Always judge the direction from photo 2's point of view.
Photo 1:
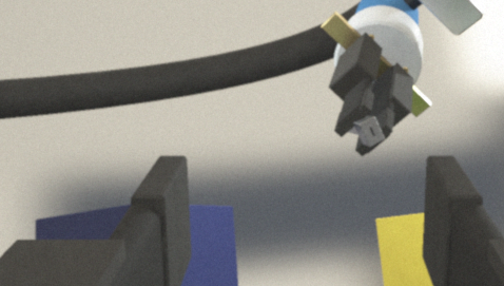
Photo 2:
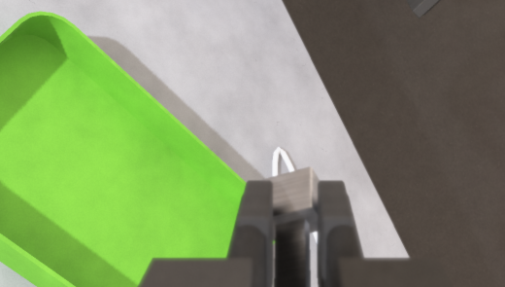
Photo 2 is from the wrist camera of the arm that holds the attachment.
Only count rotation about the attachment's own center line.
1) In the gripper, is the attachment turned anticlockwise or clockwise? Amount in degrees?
Anticlockwise, 22.0°

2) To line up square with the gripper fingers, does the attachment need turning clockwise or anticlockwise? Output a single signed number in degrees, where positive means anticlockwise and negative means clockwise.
-22.0

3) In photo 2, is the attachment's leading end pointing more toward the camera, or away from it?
Away
